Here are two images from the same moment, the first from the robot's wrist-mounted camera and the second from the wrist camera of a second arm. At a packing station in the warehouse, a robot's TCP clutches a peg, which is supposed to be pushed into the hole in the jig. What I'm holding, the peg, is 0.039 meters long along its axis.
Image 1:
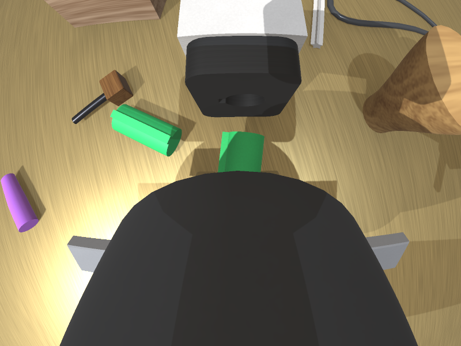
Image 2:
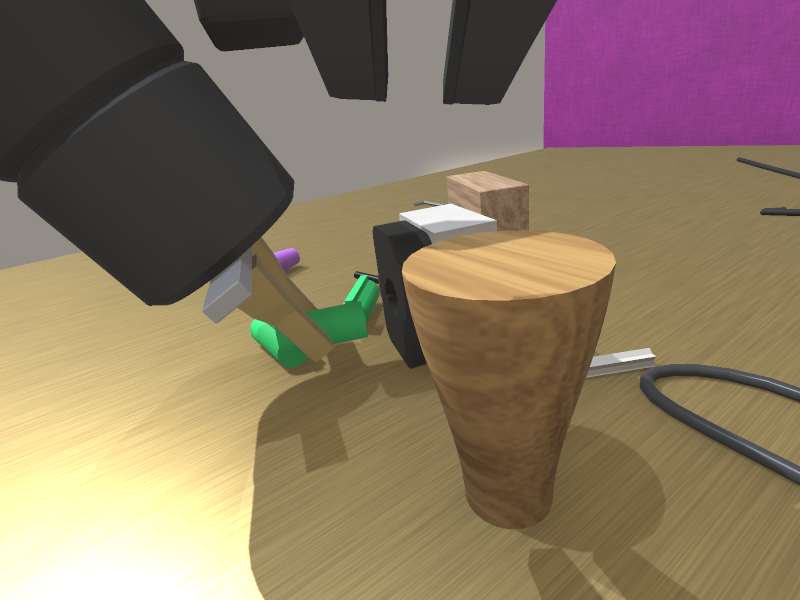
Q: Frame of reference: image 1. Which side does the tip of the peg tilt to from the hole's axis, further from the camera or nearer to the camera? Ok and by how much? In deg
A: 1° nearer
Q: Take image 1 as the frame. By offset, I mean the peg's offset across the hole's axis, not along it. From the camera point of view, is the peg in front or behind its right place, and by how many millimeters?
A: Behind, 7.2 mm
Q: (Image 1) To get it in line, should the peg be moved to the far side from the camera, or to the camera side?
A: To the camera side, 7.2 mm.
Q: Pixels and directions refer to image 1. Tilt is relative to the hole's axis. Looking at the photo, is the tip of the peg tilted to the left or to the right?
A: To the right.
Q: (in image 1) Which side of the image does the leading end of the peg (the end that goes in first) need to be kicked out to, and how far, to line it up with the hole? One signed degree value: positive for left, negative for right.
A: 7°
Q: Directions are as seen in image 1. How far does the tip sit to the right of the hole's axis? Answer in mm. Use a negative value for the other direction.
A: 0.3
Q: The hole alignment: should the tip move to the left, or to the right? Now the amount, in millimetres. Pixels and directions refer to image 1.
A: 0.3 mm left
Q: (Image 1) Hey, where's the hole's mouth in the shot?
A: [245, 100]
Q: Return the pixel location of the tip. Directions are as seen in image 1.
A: [246, 134]
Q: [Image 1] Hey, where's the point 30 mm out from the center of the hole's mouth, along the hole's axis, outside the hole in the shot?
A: [246, 165]
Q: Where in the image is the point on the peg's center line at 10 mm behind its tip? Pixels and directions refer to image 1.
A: [244, 155]
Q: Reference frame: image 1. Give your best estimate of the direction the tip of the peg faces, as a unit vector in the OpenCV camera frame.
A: [0.11, -0.99, -0.01]
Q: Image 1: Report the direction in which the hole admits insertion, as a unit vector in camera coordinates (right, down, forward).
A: [-0.01, -1.00, 0.01]
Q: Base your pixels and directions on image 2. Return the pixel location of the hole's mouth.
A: [392, 297]
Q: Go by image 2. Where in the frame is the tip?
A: [364, 319]
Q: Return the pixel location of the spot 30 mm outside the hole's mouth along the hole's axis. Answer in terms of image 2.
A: [329, 312]
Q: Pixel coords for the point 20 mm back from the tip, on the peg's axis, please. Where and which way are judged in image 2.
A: [321, 327]
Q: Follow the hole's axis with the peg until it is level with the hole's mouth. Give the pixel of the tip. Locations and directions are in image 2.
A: [394, 311]
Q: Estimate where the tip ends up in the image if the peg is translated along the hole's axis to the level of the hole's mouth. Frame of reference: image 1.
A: [245, 105]
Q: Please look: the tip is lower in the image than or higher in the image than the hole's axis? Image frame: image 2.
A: lower
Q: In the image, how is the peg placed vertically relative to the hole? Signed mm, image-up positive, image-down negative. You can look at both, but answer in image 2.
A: -6.8 mm
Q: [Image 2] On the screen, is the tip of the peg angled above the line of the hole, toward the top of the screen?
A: No
